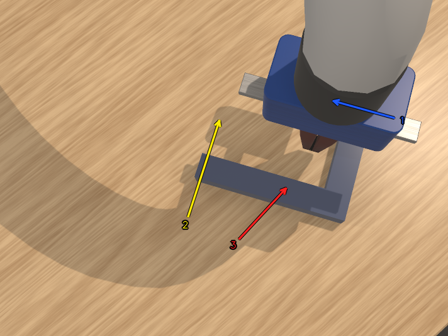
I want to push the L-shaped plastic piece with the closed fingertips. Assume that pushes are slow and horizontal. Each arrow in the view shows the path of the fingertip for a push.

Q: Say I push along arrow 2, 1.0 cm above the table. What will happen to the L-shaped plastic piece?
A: It slides, and turns clockwise by about 30° (seen from above).
